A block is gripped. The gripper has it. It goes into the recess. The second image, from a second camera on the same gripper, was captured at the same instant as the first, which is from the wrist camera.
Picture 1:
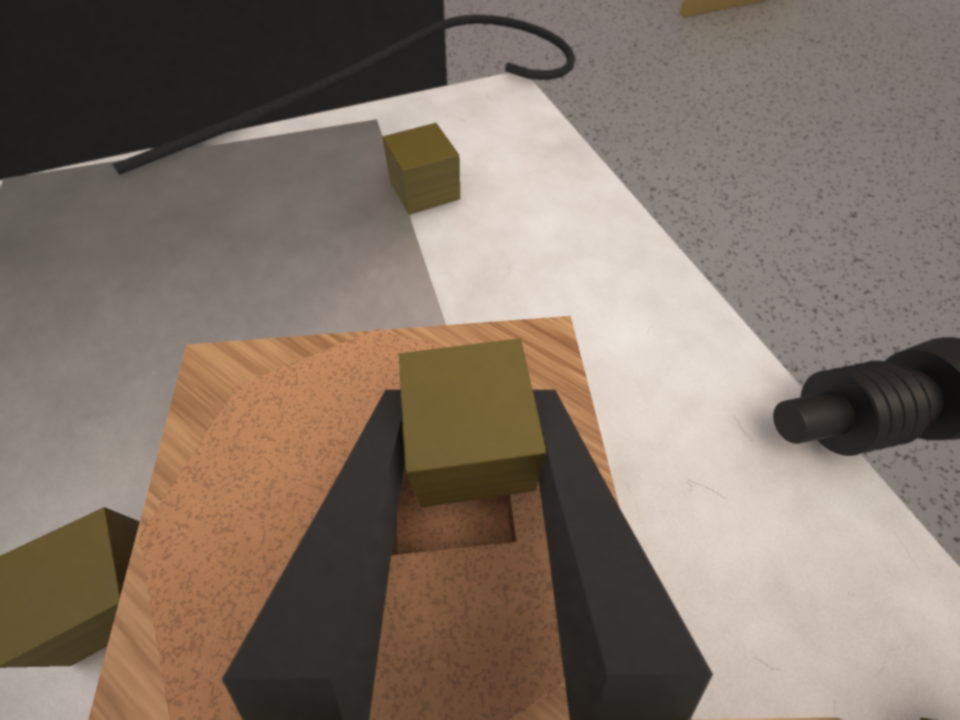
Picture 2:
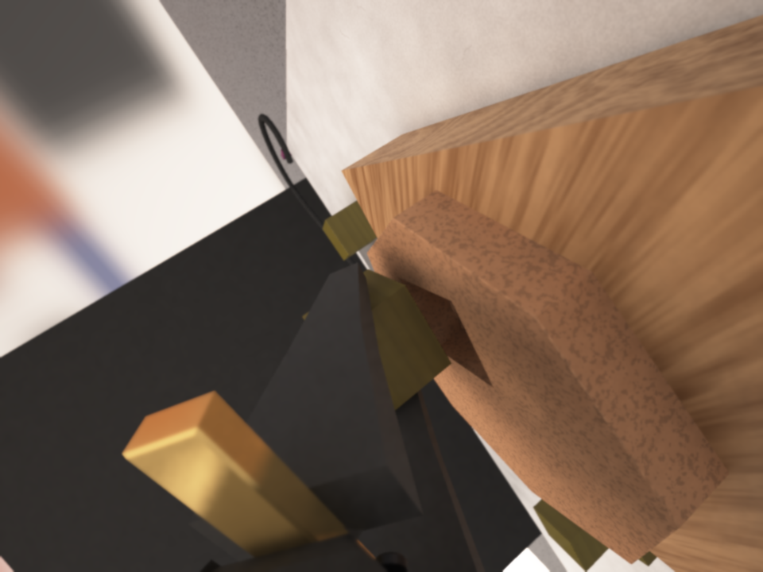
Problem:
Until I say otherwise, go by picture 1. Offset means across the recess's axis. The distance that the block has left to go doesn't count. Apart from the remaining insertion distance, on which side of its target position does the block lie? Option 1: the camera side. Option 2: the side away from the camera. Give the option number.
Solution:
2

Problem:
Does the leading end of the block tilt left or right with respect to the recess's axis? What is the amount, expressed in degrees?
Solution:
2° right

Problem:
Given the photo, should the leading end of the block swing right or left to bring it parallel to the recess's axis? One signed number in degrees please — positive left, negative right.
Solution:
2

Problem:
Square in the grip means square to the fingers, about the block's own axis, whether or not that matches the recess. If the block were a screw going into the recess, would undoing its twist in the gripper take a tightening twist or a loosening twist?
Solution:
It would take a tightening twist of 8 degrees.

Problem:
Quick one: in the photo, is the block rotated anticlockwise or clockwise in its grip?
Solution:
It's rotated anticlockwise in its grip.

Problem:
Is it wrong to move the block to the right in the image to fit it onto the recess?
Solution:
Yes

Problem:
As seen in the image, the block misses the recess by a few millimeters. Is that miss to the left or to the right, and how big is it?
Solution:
To the right, 7.1 mm

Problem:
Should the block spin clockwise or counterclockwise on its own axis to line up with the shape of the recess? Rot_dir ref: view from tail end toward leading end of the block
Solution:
Clockwise
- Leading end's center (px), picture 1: (471, 445)
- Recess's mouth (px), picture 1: (450, 486)
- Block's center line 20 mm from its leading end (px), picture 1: (469, 417)
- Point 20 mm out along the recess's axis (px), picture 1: (447, 464)
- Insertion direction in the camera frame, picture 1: [-0.02, 0.53, 0.85]
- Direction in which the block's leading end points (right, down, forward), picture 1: [0.01, 0.53, 0.85]
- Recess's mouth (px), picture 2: (442, 328)
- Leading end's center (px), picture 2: (407, 312)
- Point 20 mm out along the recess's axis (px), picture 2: (396, 363)
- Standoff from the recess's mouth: 0.55 cm
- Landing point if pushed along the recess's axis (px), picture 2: (419, 304)
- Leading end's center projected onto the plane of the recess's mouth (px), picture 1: (471, 452)
